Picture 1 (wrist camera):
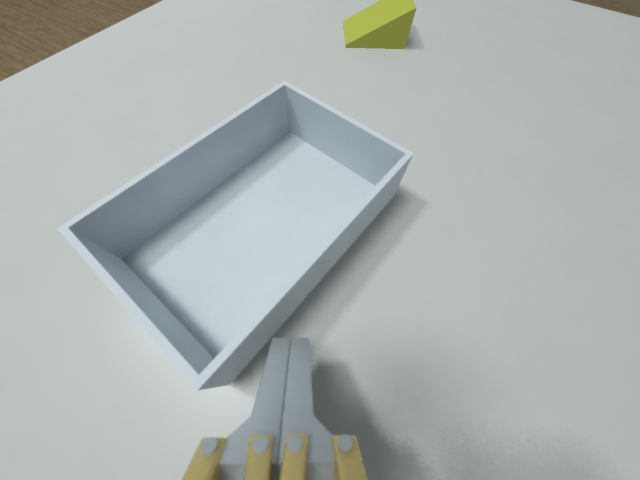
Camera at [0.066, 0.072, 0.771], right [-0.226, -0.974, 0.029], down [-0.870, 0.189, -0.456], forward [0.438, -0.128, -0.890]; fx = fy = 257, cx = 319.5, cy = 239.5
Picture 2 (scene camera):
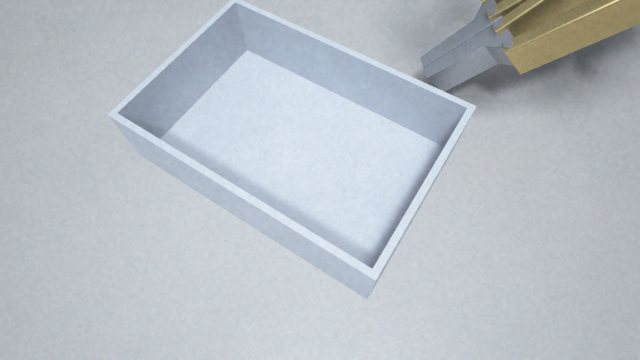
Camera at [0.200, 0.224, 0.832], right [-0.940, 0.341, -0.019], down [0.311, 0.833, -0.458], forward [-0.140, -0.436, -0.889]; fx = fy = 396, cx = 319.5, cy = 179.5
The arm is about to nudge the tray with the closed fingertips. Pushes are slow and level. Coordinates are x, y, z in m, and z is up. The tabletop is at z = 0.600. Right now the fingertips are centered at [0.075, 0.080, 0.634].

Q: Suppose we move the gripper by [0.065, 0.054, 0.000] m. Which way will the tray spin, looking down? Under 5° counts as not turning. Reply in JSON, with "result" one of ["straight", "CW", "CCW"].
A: {"result": "CW"}

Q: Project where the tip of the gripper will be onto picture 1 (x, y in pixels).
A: [178, 257]

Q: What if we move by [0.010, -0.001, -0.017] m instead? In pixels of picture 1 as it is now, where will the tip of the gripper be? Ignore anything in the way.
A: [291, 338]

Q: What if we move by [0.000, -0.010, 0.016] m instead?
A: [311, 348]

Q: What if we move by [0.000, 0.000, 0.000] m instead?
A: [291, 355]
